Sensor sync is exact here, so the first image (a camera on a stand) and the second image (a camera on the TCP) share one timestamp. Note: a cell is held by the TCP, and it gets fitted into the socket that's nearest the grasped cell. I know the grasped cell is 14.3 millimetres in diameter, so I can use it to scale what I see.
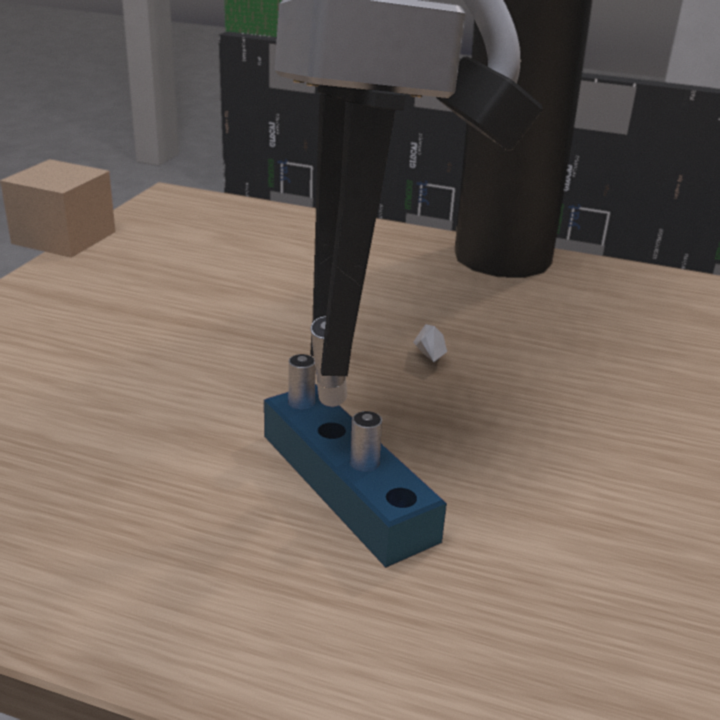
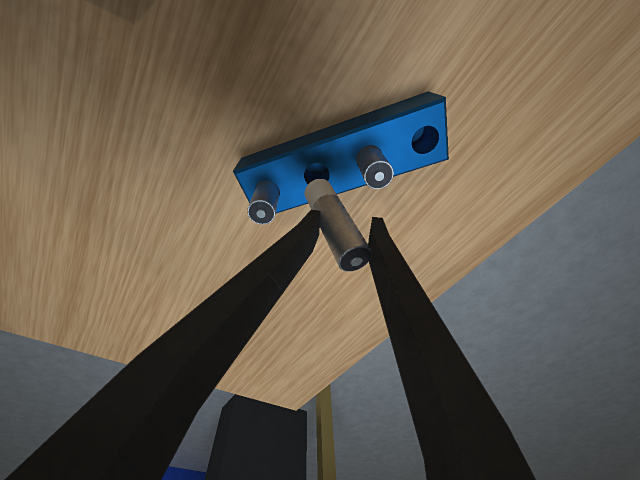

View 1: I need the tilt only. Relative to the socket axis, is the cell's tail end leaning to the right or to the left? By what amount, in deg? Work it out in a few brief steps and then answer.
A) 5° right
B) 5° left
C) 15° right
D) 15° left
Leading end at (333, 395)
10 mm back along its center line: (331, 382)
If it were straight, that would be at (333, 378)
The difference has a component of 1.8 px to the left
At about 2.02 px/mm, that's 1.8 / 2.02 = 0.9 mm
Its tail end leans asin(0.9 / 10) = 5° that way, so its leading end points to the right
Answer: B
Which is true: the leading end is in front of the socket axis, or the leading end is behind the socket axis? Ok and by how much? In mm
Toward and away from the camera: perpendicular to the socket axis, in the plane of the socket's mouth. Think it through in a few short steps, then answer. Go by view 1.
View 1: leading end at (333, 395), socket at (331, 430)
View 2: leading end at (317, 190), socket at (316, 175)
Let g be the gap along the axis, d the offset away from view 1's camera, and s the offset to the right in view 1
s ≈ 0.2 mm
In view 1 it looks 17.5 mm out along the axis: 0.82 g + 0.58 d = 17.5
In view 2 it looks 0.0 mm across the axis (right is positive): -0.95 d + 0.31 s = 0.0
Solving: g = 21.3 mm, d = 0.1 mm
Answer: 0.1 mm behind
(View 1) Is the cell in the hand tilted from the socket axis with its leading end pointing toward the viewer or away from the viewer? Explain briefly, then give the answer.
Leading end at (333, 395)
10 mm back along its center line: (331, 382)
If it were straight, that would be at (333, 378)
The difference has a component of 3.3 px toward the viewer
At about 1.08 px/mm, that's 3.3 / 1.08 = 3.1 mm
Its tail end leans asin(3.1 / 10) = 18° that way, so its leading end points away from the viewer
Answer: Away
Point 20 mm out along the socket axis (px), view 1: (332, 398)
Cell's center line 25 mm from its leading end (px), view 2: (334, 220)
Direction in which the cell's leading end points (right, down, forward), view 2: [-0.30, -0.68, 0.67]
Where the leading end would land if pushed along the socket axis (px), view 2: (316, 175)
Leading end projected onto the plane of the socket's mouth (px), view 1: (332, 430)
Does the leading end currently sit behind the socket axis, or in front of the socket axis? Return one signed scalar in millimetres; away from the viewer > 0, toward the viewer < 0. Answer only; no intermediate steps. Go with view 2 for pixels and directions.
-0.2
